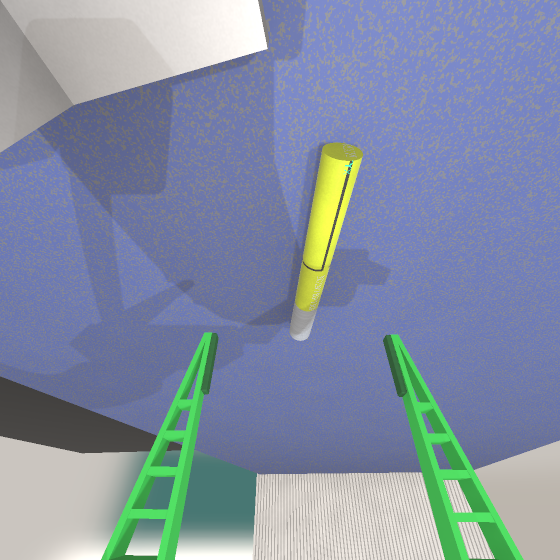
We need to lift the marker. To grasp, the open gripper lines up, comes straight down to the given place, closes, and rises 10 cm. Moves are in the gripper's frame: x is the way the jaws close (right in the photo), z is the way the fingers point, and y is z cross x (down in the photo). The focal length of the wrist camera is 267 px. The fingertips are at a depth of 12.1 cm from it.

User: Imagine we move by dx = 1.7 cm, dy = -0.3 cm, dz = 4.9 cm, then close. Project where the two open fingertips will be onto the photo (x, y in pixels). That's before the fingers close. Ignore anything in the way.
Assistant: [261, 255] and [394, 257]

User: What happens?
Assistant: It's held firmly, and lifts cleanly.
